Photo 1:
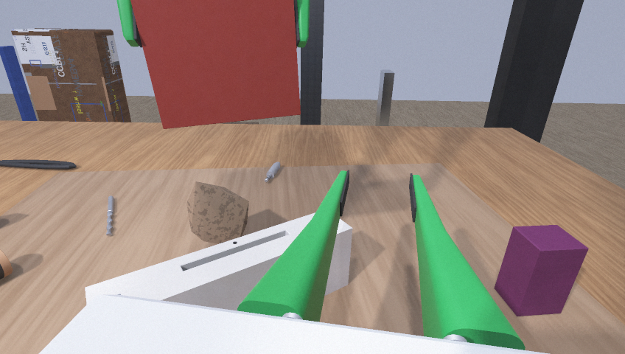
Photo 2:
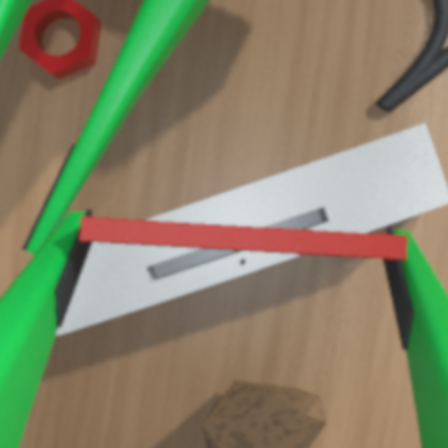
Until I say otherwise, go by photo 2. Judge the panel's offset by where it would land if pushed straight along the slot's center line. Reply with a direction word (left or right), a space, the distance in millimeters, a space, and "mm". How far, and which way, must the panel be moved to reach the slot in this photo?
right 2.3 mm
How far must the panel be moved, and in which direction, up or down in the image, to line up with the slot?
2.3 mm down
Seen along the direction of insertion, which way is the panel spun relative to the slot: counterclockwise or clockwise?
It's spun clockwise.
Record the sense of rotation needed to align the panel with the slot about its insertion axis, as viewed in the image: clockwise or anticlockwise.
anticlockwise
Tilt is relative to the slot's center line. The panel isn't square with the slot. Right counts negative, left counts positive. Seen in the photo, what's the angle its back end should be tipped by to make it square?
4°
